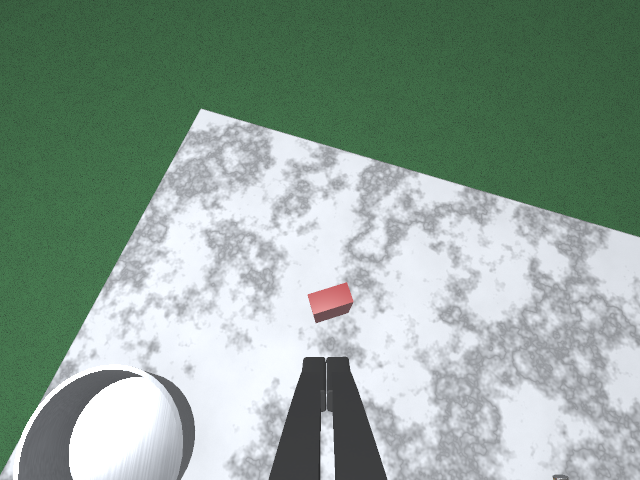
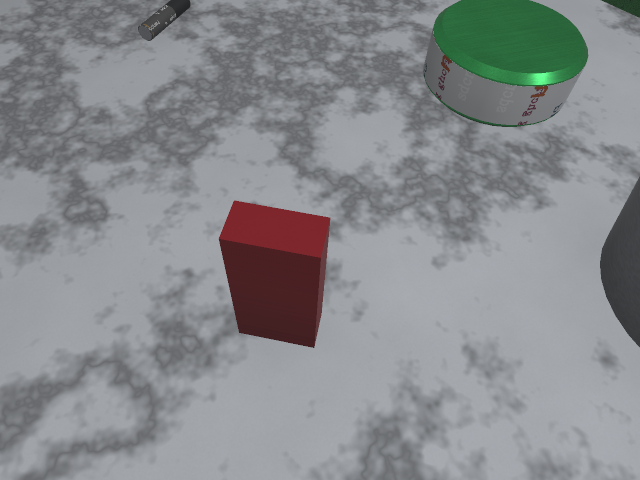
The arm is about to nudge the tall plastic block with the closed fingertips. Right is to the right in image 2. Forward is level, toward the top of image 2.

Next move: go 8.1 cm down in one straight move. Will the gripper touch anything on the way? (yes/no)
no
